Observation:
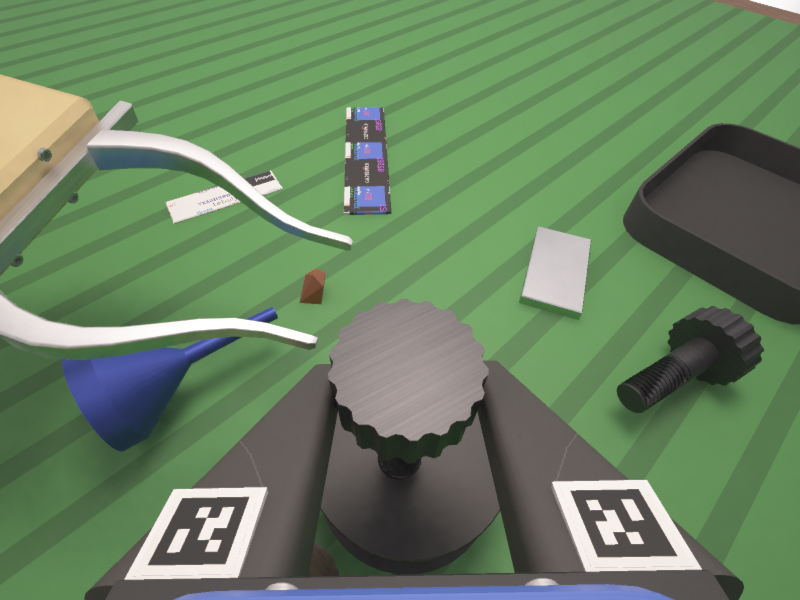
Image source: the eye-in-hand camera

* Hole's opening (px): (398, 457)
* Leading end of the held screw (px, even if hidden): (400, 456)
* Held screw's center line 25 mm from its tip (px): (402, 431)
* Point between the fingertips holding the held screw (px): (406, 377)
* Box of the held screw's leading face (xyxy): [380, 437, 420, 477]
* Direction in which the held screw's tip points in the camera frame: [-0.03, 0.61, 0.79]
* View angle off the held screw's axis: 18.1°
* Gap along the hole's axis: 7 mm
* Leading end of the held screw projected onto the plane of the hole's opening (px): (400, 463)
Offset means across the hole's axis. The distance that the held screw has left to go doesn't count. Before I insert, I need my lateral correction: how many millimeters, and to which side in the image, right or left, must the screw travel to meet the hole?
1 mm, left
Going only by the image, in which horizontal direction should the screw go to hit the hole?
Leftward
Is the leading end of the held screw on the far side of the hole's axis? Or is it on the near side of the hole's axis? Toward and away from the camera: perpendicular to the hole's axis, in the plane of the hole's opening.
Near side
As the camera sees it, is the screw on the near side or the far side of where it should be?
the near side
